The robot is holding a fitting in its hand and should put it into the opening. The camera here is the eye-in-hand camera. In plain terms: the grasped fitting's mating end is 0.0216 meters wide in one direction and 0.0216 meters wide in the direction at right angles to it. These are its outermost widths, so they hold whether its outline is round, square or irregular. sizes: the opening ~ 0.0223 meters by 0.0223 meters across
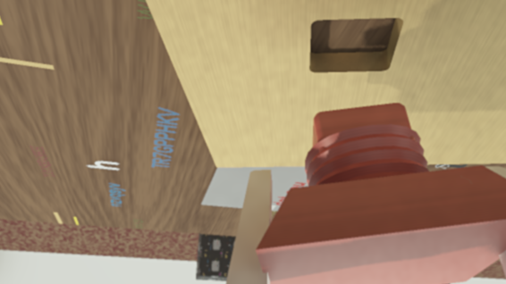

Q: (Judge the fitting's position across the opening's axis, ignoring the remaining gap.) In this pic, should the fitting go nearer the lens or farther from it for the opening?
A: Nearer

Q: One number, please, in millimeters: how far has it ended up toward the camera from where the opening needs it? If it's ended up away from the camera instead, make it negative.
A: -5.0 mm

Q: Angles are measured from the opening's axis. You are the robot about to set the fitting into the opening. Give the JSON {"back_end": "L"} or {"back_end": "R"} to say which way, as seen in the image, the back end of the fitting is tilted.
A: {"back_end": "R"}

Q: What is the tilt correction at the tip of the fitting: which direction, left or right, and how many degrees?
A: Right, 7°

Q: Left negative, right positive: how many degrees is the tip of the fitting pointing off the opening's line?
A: -7°

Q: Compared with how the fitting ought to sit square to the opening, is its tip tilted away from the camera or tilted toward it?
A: Away from the camera

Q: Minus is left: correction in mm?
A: 1.3 mm
